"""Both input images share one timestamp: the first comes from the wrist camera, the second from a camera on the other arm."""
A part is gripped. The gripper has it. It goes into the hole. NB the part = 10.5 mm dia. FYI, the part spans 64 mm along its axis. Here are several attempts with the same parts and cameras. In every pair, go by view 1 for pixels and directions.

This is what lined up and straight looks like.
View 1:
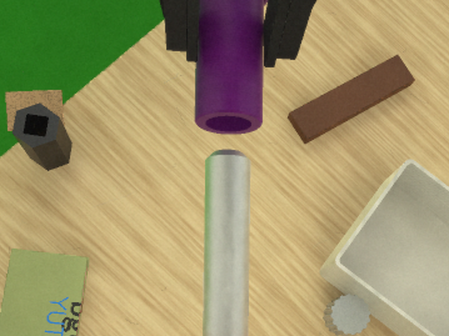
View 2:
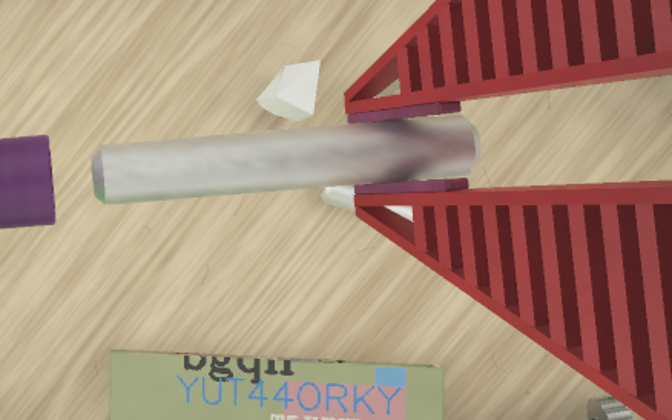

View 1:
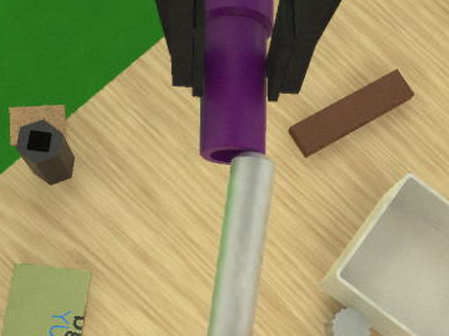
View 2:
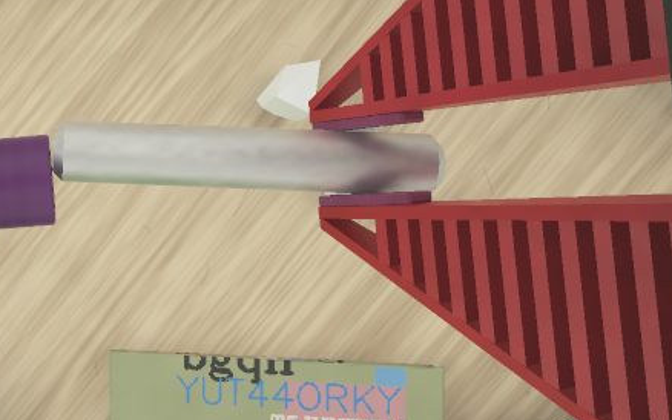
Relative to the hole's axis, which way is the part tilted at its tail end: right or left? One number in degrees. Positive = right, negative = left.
-7
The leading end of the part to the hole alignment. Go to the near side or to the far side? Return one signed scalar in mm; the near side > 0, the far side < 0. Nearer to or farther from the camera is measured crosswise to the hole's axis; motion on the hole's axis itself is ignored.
-2.0
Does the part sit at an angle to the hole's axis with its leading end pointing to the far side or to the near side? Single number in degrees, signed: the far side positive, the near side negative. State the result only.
0
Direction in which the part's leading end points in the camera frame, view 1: [0.14, -0.99, 0.04]

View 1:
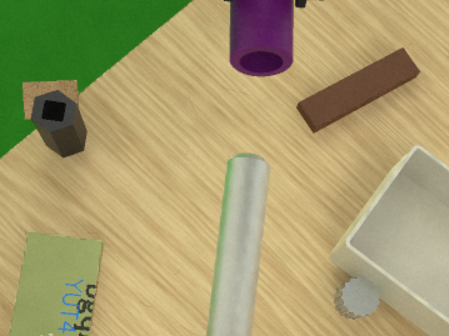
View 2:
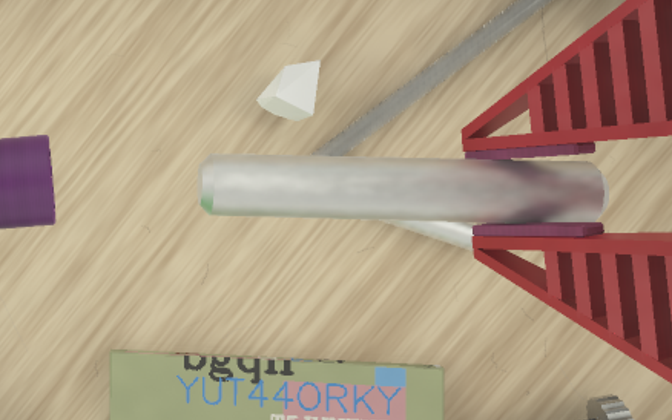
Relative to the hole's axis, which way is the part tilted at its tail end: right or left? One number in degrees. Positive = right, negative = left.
-6
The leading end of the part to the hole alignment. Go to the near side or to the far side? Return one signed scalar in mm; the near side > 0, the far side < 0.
-2.5
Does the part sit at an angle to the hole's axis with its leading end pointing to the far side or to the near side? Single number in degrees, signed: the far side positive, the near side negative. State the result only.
2
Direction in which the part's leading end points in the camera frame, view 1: [0.11, -0.99, 0.09]

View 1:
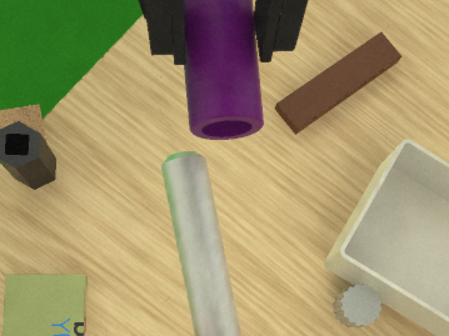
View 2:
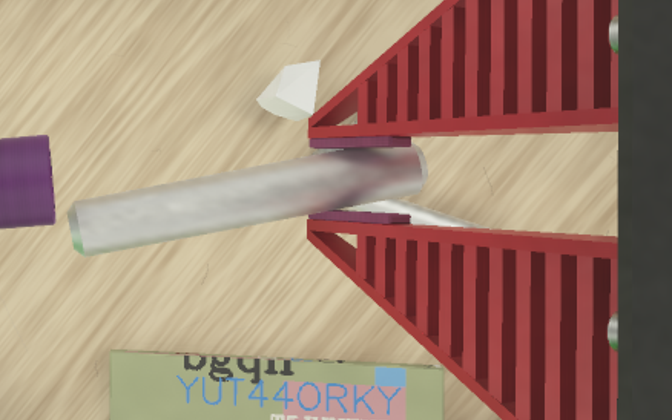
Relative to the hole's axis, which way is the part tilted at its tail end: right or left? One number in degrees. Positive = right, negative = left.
6
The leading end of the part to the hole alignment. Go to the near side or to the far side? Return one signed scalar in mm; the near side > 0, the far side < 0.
9.7
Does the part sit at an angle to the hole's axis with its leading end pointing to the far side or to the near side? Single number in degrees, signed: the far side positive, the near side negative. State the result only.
-1
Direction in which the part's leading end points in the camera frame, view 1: [-0.20, -0.98, 0.00]
